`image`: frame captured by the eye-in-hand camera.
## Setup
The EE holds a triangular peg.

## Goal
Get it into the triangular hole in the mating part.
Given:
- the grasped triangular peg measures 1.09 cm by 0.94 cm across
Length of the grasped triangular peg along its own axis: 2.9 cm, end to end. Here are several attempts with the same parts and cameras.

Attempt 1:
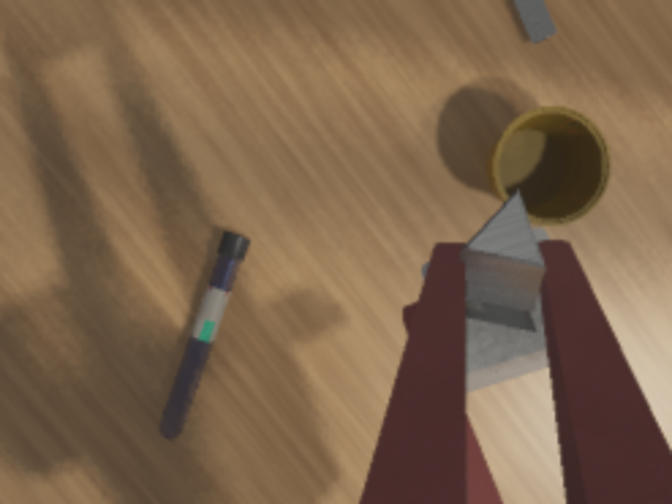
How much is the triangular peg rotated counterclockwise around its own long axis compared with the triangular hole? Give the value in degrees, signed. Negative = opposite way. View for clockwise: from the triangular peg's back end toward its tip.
0.0

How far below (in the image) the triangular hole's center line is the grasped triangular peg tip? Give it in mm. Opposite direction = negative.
0

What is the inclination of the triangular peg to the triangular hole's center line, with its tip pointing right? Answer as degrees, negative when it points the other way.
0.0

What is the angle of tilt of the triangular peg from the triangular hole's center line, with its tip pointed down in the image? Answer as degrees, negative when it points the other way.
0.0
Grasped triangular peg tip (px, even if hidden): (502, 285)
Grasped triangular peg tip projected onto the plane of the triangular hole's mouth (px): (500, 297)

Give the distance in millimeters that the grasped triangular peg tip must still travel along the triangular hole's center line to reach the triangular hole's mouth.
Can't tell exactly when looking along the axis: probably 0 to 14 mm. A side view would help.

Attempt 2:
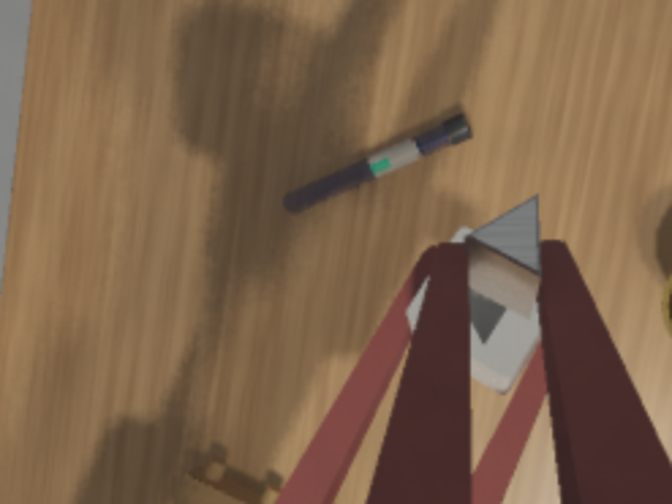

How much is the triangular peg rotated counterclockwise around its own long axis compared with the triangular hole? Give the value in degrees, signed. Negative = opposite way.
+32.6

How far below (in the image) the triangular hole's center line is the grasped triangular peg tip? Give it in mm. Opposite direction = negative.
+2

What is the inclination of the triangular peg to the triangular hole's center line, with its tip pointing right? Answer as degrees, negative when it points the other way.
0.0

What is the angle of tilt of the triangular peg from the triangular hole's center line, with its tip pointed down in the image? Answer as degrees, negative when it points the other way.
0.0
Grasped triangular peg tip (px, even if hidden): (507, 285)
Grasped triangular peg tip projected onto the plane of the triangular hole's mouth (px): (504, 314)

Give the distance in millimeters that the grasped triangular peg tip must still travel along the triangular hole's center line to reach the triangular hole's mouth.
Can't tell exactly when looking along the axis: probably 9 to 28 mm. A side view would help.

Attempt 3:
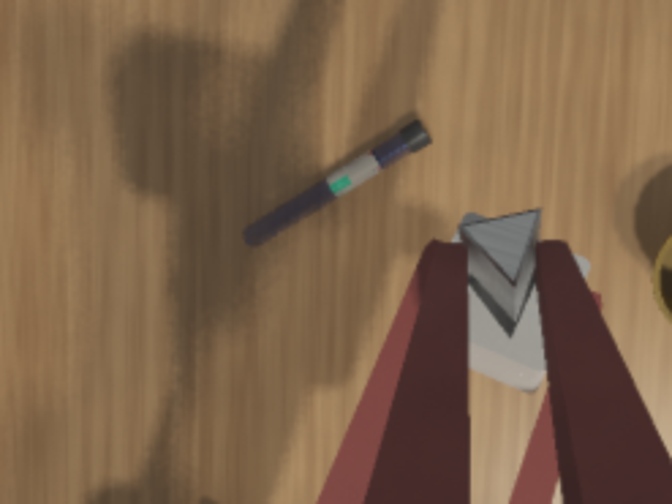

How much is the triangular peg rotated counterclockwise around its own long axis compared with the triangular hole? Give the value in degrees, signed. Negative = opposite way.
+5.0

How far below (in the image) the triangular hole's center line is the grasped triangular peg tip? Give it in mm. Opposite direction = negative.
-1

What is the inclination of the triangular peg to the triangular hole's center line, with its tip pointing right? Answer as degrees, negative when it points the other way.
+2.7

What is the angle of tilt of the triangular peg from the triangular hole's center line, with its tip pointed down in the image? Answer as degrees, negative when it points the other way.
-3.3
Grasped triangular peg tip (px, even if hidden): (507, 282)
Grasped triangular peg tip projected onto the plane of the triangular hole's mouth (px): (506, 286)

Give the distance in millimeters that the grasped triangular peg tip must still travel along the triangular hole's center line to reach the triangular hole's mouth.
Can't tell exactly when looking along the axis: probably 0 to 8 mm. A side view would help.
